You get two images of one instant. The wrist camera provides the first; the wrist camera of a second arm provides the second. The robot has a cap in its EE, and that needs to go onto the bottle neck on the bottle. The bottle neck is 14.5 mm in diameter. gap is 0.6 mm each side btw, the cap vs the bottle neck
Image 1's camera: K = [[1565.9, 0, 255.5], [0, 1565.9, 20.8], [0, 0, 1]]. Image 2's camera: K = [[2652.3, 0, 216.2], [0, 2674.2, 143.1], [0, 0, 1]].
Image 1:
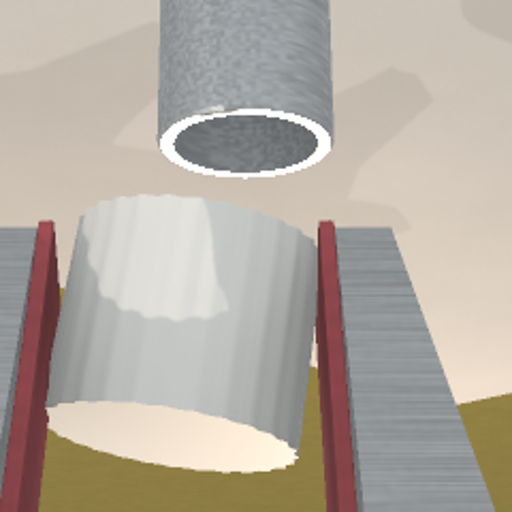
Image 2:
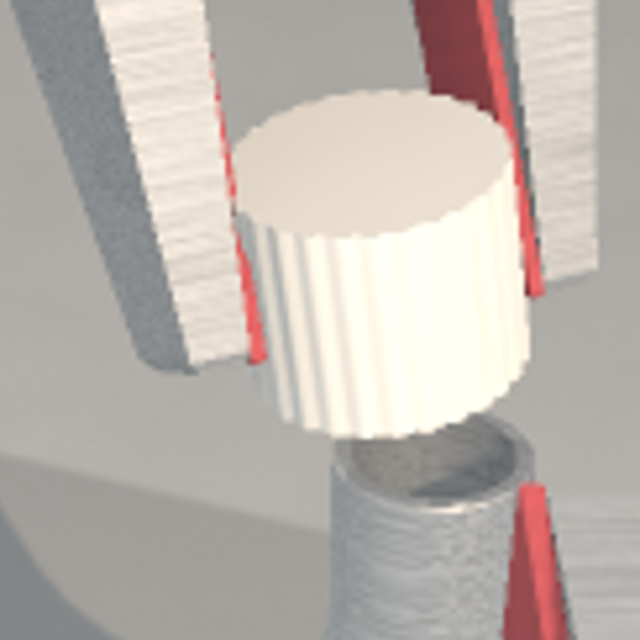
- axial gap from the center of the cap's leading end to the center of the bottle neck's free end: 0.0086 m
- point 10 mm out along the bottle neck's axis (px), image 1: x=246, y=261
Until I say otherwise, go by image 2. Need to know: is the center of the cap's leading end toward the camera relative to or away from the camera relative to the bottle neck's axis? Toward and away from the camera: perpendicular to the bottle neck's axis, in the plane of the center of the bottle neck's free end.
toward
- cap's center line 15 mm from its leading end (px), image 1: x=169, y=432
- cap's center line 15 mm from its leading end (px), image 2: x=365, y=167
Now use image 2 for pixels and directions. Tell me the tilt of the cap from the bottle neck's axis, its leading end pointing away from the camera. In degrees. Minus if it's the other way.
5
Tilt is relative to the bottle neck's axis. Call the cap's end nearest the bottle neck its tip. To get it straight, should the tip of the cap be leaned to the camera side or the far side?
Lean it 5° to the camera side.
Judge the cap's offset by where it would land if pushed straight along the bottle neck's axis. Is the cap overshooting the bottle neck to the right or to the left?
left
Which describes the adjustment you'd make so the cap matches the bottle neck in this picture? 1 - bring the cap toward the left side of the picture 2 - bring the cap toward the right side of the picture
2
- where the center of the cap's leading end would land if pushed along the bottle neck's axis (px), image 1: x=201, y=142
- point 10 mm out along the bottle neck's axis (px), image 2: x=438, y=329
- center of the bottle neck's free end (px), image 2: x=433, y=452
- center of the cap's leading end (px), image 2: x=389, y=354
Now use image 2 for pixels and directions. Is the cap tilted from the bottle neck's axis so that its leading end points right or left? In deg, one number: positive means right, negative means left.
7
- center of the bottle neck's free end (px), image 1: x=245, y=144
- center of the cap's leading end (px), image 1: x=200, y=242
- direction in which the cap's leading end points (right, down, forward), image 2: [0.14, 0.87, 0.48]
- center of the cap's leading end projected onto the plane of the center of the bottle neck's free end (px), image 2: x=386, y=461
